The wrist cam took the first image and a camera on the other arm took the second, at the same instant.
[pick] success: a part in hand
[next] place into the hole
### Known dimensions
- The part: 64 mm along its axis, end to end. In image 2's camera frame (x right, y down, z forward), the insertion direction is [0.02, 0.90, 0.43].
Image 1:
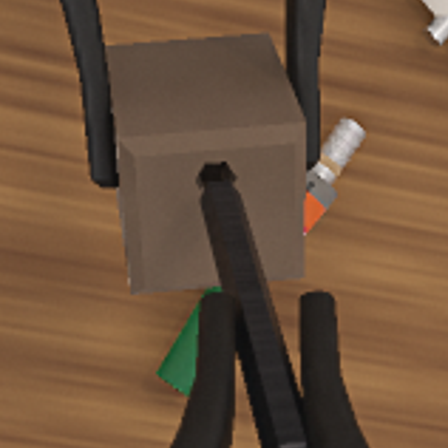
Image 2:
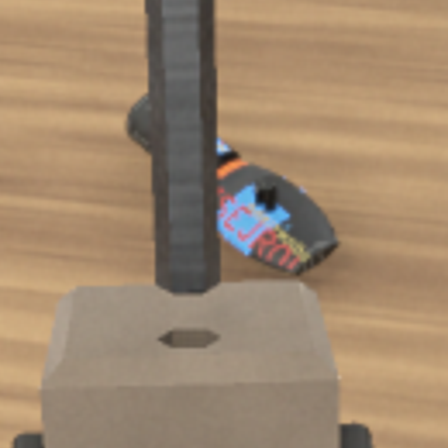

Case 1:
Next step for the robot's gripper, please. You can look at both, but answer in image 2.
It's lined up and straight, so push it straight in.
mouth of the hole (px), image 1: (215, 179)
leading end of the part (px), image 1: (219, 196)
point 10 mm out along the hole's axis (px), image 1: (224, 211)
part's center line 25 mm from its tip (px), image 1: (243, 283)
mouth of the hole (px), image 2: (189, 338)
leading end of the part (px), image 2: (188, 287)
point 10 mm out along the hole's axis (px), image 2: (186, 241)
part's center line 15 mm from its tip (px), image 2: (183, 136)
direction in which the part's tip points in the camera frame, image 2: [0.02, 0.90, 0.43]
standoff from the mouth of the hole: 5.3 mm
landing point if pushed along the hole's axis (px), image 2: (189, 338)
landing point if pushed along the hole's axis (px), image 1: (215, 180)

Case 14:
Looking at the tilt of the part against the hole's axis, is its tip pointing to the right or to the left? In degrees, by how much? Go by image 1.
0°
